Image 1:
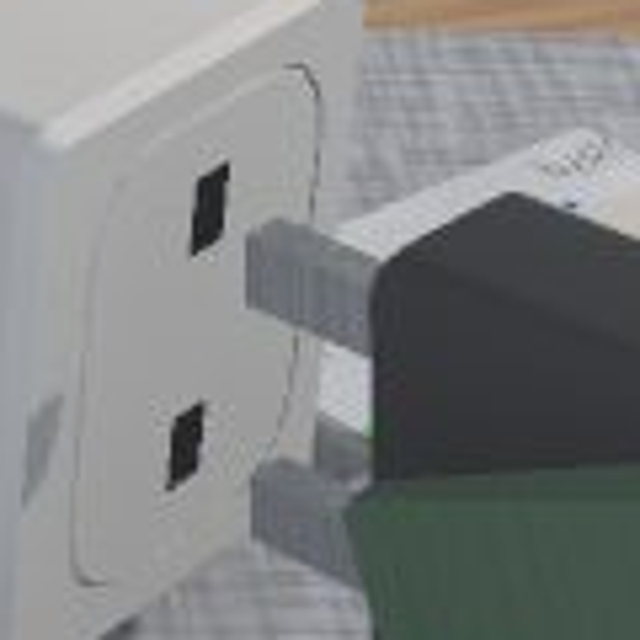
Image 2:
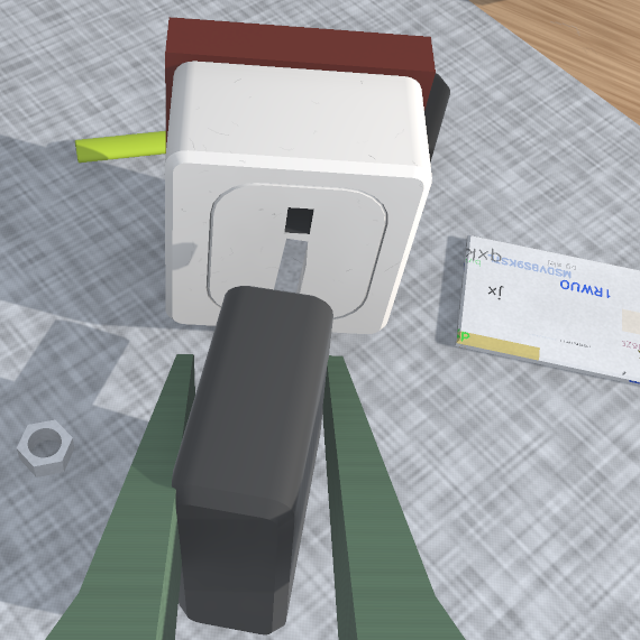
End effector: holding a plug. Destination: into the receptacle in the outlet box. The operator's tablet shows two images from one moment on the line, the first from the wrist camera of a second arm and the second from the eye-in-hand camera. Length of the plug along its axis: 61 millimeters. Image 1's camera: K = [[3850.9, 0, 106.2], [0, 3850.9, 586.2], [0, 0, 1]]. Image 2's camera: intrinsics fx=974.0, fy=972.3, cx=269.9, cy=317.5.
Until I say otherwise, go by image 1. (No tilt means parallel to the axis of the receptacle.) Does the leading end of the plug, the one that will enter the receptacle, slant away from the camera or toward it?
away
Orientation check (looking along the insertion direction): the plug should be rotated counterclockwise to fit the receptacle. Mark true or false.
False
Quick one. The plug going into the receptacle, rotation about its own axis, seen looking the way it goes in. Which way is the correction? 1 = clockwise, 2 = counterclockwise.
1
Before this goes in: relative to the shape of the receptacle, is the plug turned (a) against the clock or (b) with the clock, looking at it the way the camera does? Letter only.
a
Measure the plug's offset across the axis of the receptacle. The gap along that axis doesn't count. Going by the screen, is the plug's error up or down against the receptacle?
The error is down on the screen.
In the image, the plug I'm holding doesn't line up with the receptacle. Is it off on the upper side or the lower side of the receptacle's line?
lower
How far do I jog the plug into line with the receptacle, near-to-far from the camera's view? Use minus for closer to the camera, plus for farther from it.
-1.8 mm
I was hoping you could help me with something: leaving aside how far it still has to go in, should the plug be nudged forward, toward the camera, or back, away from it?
forward
